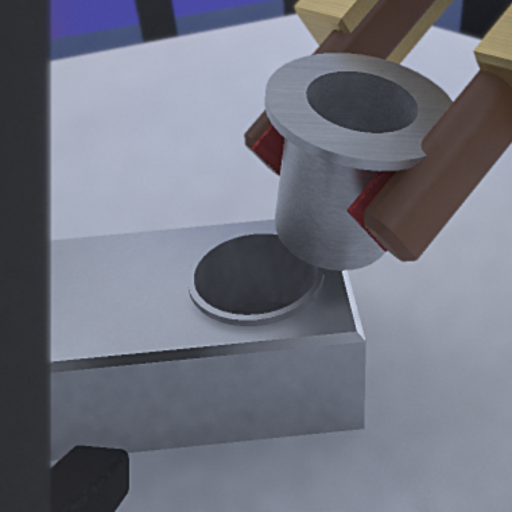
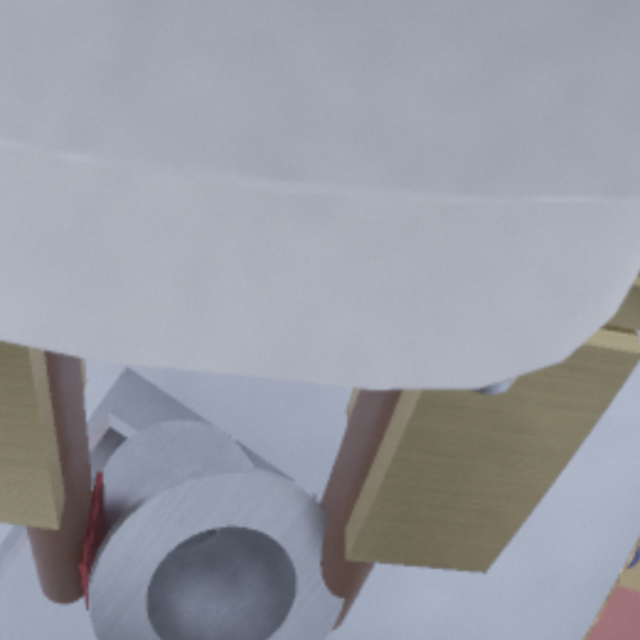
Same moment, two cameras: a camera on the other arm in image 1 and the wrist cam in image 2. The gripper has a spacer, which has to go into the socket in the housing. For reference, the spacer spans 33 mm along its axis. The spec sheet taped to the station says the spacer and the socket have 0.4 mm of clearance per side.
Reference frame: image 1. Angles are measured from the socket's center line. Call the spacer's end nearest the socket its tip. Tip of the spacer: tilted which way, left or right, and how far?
9° to the left
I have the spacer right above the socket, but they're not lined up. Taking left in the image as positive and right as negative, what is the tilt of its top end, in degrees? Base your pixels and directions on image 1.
-9°
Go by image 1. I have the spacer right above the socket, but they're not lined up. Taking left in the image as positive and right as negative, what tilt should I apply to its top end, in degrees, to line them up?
9°
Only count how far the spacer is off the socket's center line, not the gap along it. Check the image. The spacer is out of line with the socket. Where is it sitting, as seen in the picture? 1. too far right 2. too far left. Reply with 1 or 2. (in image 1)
1
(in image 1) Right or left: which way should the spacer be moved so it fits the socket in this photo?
left
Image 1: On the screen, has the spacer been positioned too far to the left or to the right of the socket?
It has been positioned too far to the right.
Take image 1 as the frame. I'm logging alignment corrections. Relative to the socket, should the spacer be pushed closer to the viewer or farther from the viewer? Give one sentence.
It should be pushed closer to the viewer.
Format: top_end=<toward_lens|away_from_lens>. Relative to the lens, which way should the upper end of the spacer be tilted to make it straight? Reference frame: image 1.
top_end=away_from_lens
